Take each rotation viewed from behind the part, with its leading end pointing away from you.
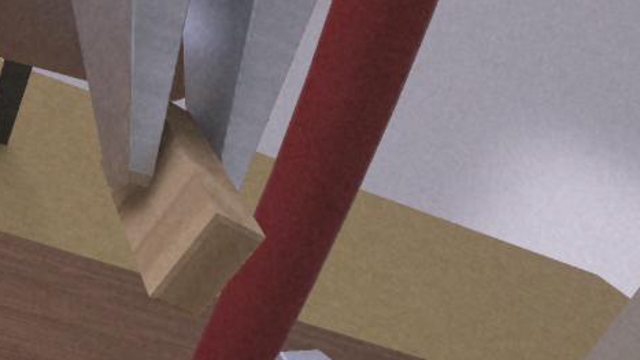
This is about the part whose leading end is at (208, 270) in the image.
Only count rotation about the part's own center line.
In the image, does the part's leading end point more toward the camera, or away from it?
Toward
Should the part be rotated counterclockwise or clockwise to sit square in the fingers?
Clockwise
